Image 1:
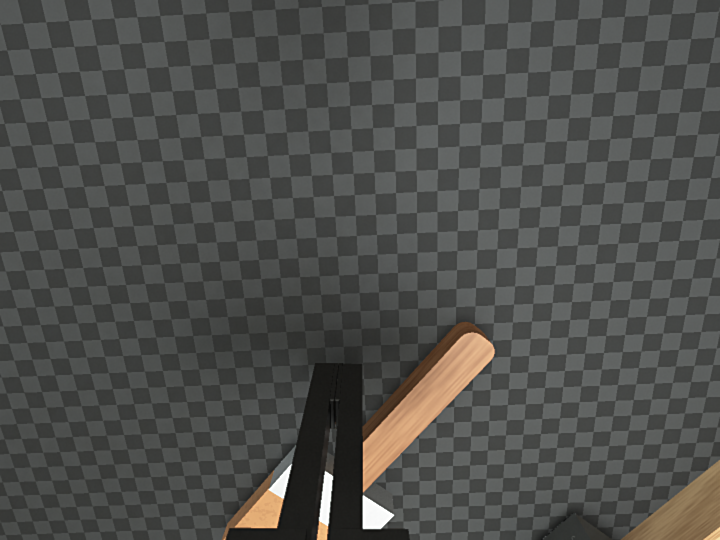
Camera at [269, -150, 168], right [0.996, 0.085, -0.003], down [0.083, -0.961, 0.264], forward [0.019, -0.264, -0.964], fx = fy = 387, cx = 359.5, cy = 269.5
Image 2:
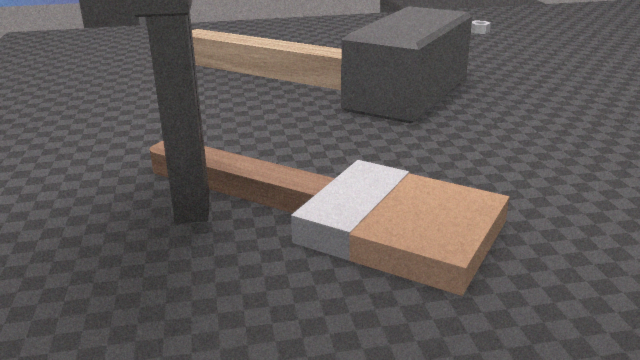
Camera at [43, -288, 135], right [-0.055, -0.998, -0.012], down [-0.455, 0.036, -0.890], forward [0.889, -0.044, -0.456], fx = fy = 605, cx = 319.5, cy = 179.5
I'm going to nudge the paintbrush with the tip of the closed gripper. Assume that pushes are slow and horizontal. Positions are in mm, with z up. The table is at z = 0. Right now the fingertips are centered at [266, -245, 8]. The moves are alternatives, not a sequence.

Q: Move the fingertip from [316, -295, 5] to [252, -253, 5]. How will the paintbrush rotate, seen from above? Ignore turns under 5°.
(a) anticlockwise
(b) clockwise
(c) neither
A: a

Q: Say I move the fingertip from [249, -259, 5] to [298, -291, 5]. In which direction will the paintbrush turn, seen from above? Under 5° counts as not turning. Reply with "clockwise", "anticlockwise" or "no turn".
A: clockwise

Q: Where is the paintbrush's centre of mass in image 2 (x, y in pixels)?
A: [339, 201]

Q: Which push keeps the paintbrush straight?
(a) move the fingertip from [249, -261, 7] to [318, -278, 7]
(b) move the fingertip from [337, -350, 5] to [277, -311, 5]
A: (b)

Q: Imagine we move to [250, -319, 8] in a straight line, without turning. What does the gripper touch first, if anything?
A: The paintbrush

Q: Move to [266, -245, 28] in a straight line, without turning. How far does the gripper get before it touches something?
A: All the way

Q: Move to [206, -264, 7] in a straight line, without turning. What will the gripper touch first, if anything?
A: Nothing
